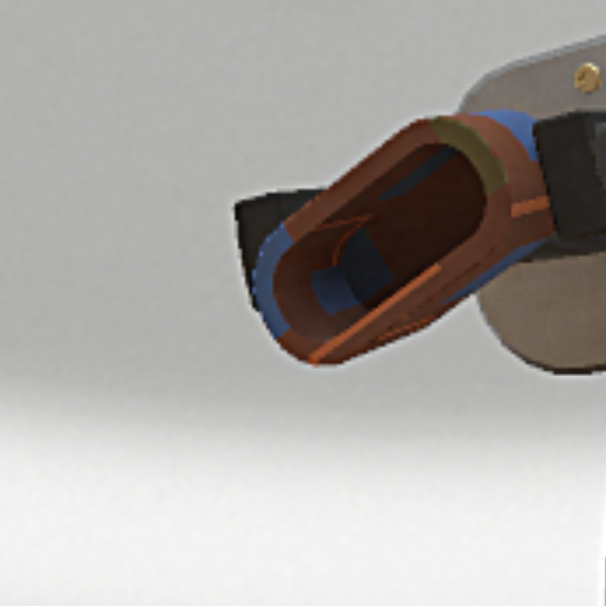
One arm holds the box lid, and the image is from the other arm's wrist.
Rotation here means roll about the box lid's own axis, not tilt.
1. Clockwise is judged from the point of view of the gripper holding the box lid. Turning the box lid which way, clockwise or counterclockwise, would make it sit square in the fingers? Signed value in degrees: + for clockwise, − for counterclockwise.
-21
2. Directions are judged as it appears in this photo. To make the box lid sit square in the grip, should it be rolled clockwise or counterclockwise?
Clockwise
